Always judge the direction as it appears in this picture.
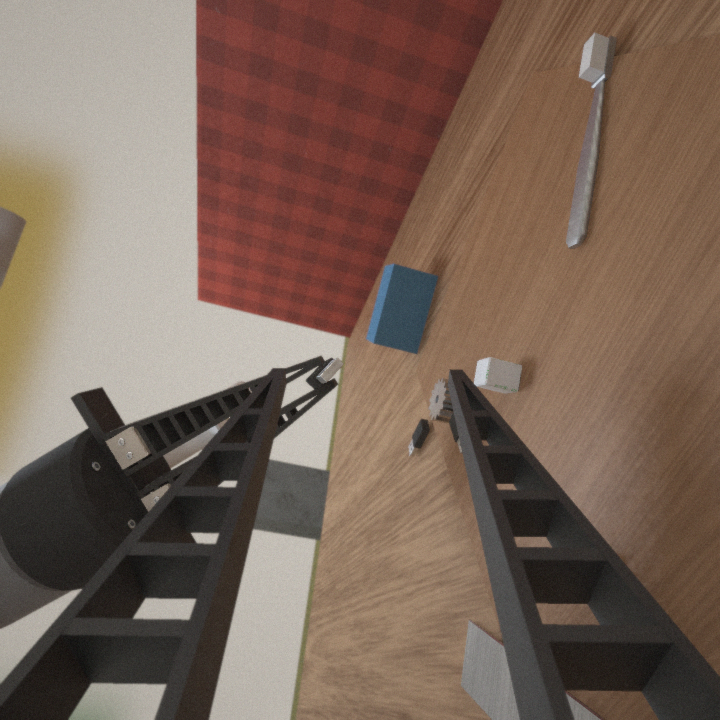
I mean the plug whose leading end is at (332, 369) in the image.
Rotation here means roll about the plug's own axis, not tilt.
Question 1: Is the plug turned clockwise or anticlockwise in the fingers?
anticlockwise
